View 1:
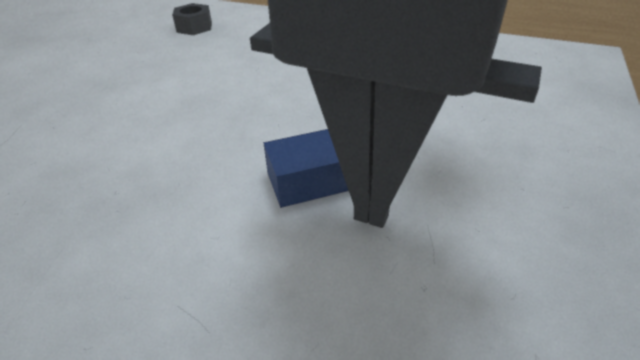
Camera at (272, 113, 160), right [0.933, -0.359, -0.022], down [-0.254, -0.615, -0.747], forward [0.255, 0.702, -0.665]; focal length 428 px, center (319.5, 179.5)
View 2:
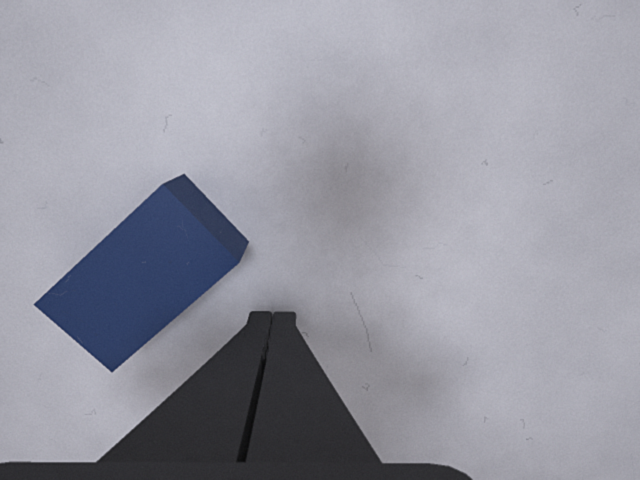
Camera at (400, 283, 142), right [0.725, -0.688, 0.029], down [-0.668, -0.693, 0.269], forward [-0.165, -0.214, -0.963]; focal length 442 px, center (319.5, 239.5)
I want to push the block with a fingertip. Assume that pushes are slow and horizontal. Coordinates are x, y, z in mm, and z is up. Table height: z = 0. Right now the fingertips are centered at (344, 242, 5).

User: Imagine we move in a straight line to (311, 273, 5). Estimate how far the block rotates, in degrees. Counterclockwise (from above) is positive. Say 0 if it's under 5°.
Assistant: -23

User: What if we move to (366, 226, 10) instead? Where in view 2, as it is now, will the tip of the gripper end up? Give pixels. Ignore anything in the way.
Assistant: (351, 320)

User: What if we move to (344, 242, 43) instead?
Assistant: (261, 391)

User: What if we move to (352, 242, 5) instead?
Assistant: (287, 310)

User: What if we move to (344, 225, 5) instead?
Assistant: (307, 356)
